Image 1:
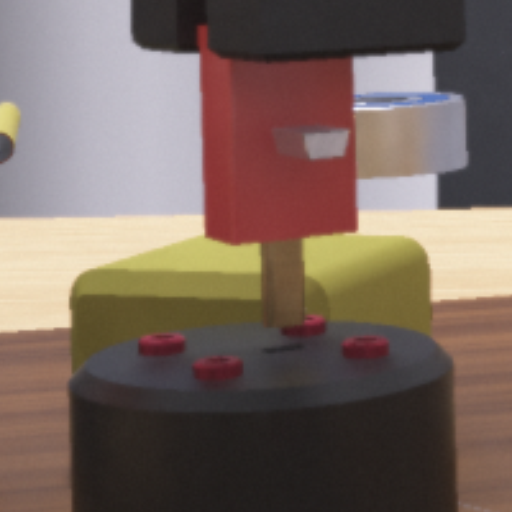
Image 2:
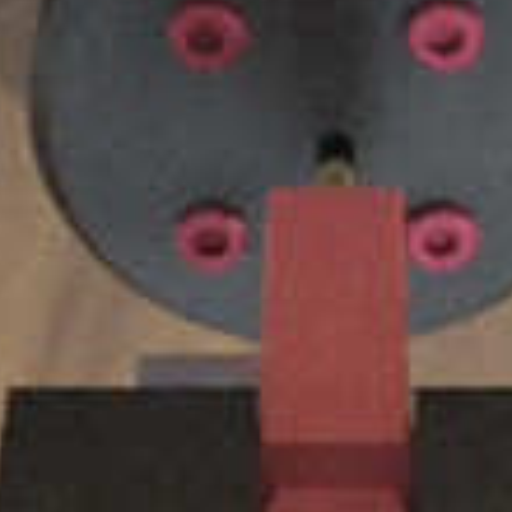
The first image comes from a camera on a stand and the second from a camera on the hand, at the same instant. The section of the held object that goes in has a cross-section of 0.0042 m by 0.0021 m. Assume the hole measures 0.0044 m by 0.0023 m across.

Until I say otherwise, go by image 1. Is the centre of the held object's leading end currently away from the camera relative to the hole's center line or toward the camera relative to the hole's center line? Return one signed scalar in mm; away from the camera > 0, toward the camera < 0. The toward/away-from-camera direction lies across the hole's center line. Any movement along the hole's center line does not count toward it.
0.0

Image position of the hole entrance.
(284,348)

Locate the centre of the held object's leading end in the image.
(284,324)

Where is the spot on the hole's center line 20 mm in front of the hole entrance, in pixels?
(278,136)

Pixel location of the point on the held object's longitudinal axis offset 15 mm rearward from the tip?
(279,165)

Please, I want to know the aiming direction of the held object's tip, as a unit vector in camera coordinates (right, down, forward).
[0.03, 1.00, 0.00]

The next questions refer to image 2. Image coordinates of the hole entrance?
(335,164)

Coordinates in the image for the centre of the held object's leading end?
(335,187)

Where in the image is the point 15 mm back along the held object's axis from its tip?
(335,359)

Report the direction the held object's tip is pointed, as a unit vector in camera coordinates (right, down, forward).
[0.00, -0.45, 0.89]

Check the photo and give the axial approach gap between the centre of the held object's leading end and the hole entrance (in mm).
2.2 mm

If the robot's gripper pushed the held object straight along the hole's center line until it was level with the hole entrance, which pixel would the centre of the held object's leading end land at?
(335,164)

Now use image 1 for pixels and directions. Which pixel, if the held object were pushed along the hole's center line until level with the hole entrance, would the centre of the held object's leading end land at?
(284,348)

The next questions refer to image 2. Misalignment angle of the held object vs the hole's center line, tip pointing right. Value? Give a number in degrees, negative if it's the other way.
0
